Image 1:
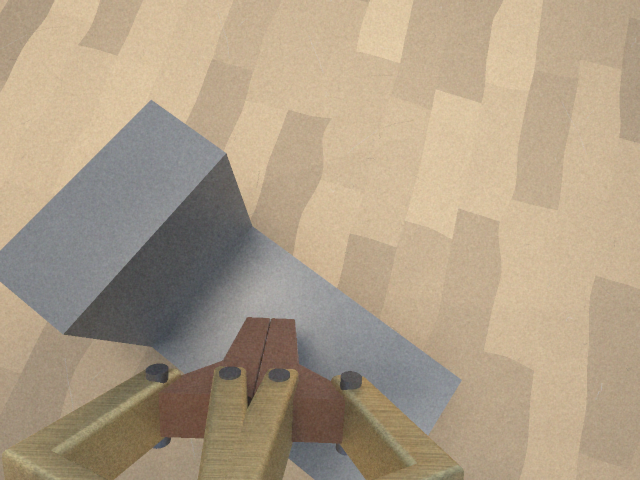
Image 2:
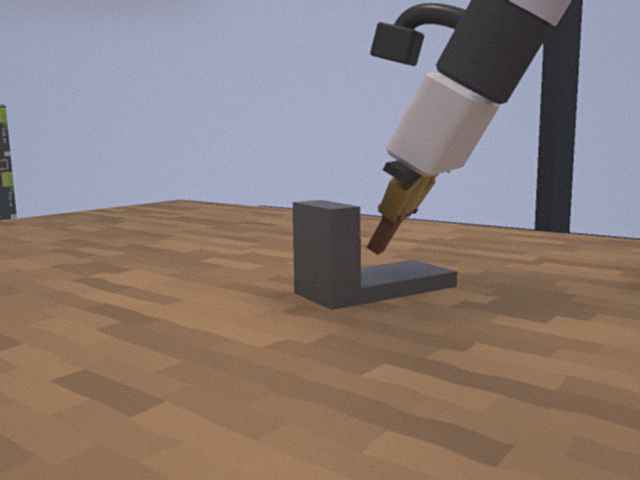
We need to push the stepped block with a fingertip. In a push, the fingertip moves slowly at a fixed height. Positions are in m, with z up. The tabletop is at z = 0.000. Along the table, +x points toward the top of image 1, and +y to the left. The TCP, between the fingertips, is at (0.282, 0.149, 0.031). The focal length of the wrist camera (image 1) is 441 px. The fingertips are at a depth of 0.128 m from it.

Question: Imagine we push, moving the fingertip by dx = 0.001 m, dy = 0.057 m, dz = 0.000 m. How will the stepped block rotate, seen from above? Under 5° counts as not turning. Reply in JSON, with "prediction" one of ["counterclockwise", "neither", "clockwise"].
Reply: {"prediction": "clockwise"}

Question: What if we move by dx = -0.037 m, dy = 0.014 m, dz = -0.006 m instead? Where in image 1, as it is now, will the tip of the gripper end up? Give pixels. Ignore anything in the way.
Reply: (217, 470)
